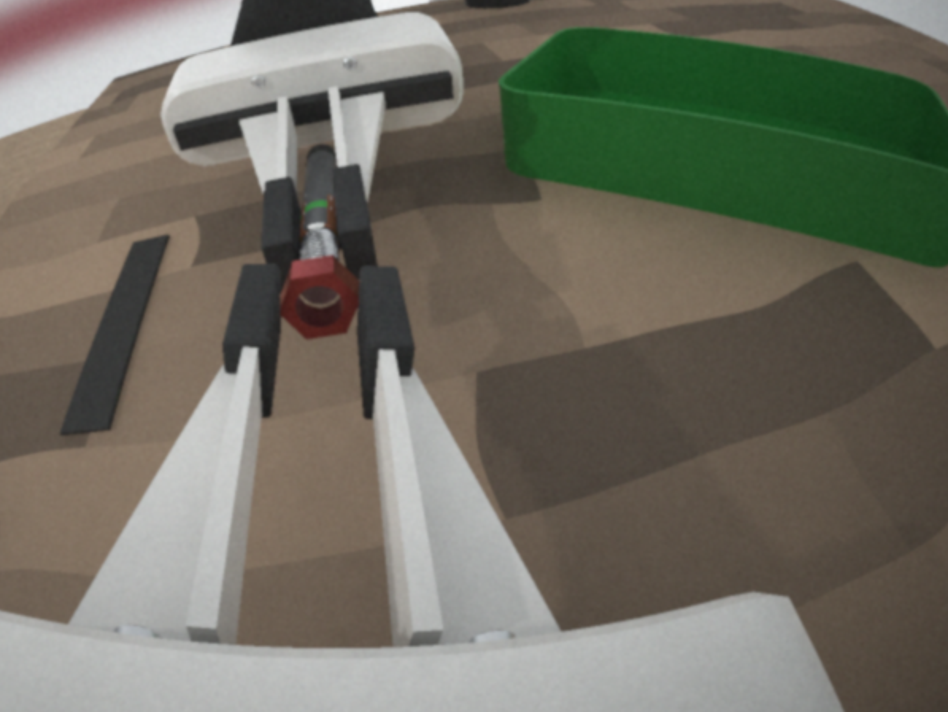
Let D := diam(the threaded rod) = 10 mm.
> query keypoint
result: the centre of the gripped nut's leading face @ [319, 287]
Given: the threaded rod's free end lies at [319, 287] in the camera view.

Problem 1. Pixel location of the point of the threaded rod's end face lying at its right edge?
[339, 288]
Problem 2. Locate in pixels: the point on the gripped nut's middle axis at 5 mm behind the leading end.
[319, 298]
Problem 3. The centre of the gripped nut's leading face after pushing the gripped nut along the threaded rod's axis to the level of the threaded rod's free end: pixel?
[319, 287]
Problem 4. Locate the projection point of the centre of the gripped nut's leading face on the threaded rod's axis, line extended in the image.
[319, 288]
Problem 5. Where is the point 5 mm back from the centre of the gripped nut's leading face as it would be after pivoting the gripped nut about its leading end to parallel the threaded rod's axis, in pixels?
[319, 298]
